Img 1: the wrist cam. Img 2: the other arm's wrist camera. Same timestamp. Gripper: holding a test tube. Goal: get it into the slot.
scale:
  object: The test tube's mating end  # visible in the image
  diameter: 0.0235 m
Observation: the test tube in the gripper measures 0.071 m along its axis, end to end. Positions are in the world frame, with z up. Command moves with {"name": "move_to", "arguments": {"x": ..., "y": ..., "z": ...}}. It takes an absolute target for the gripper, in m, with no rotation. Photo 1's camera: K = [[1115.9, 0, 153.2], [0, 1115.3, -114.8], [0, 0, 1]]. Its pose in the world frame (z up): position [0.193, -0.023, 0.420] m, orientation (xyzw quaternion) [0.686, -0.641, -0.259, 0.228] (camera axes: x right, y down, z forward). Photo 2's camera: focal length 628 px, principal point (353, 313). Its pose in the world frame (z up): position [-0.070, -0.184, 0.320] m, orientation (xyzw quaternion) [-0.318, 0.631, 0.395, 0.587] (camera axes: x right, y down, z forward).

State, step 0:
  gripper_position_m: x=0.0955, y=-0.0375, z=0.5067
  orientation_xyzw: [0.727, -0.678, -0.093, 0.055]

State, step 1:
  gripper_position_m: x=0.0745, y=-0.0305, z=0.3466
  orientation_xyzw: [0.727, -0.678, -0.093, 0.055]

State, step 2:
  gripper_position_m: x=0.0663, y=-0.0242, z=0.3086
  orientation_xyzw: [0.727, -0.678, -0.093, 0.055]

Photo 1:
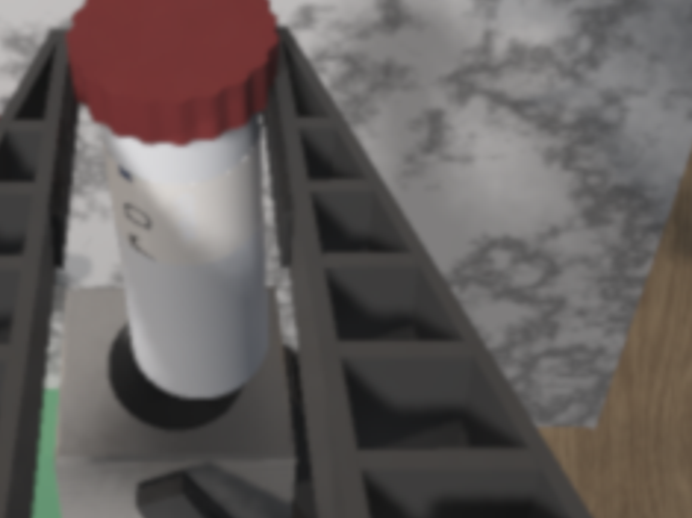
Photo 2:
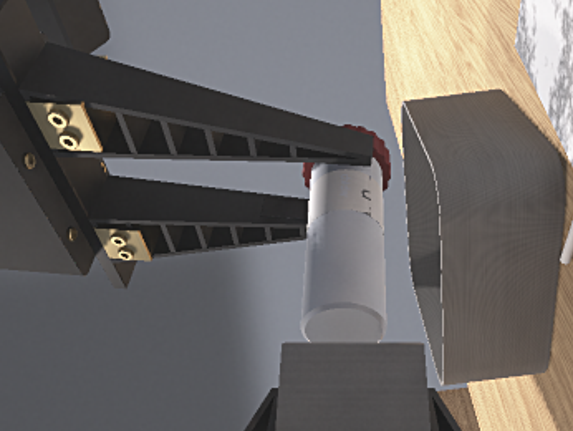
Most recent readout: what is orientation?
[0.727, -0.678, -0.093, 0.055]
